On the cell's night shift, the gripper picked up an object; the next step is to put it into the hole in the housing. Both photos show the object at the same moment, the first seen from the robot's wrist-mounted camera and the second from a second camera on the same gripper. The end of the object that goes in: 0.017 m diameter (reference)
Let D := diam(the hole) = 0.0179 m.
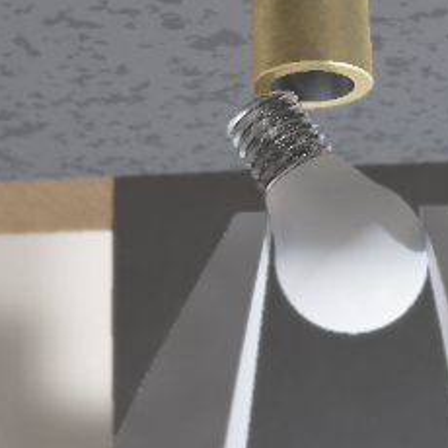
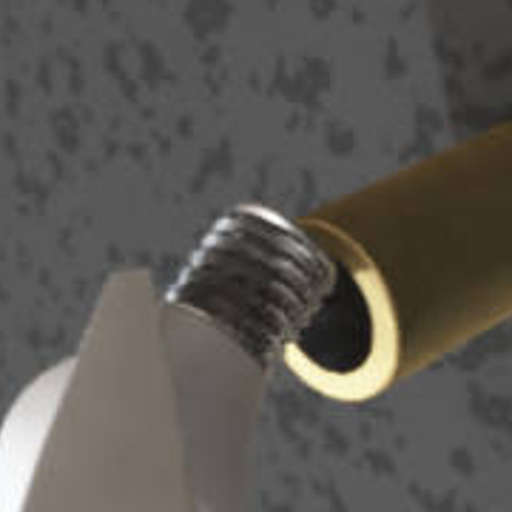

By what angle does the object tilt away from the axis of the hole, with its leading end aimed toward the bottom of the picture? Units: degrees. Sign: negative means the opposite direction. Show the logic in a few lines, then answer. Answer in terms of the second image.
Leading end at (282, 244)
20 mm back along its center line: (195, 368)
If it were straight, that would be at (161, 300)
The difference has a component of 75.5 px toward the bottom of the picture
At about 8.35 px/mm, that's 75.5 / 8.35 = 9.0 mm
Its back end leans asin(9.0 / 20) = 27° that way, so its leading end points toward the top of the picture
Answer: -27

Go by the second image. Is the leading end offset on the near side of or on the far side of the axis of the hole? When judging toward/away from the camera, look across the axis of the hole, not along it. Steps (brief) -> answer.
The second image: leading end at (282, 244), hole at (323, 312)
The first image: leading end at (259, 112), hole at (312, 87)
Let g be the gap along the axis, d the offset away from the second image's camera, and s the offset downward in the second image
s ≈ -10.1 mm
In the second image it looks 0.6 mm out along the axis: 0.77 g + 0.63 d + 0.02 s = 0.6
In the first image it looks -11.2 mm across the axis (right is positive): 0.48 d + 0.88 s = -11.2
Solving: g = 5.0 mm, d = -4.8 mm
Answer: near side

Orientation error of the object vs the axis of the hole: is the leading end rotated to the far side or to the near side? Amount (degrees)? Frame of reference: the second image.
13 degrees to the near side

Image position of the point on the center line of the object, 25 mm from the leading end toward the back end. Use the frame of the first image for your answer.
(322, 210)

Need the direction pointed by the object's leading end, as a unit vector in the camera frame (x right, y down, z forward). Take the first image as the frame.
[-0.53, -0.82, 0.22]

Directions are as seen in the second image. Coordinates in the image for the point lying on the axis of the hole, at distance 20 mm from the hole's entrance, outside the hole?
(210, 370)

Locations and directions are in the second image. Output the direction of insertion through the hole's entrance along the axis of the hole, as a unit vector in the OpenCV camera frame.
[0.76, -0.39, 0.52]

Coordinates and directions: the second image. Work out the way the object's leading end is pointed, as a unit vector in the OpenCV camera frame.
[0.56, -0.79, 0.26]

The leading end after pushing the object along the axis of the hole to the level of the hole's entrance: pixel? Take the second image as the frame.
(310, 231)

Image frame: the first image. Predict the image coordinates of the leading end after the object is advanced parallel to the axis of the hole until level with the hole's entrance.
(259, 90)

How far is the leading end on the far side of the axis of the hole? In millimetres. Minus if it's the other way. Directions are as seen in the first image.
1.2

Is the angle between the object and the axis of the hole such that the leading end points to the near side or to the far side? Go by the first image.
far side

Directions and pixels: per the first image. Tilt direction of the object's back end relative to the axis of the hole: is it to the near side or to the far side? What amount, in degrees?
4 degrees to the near side
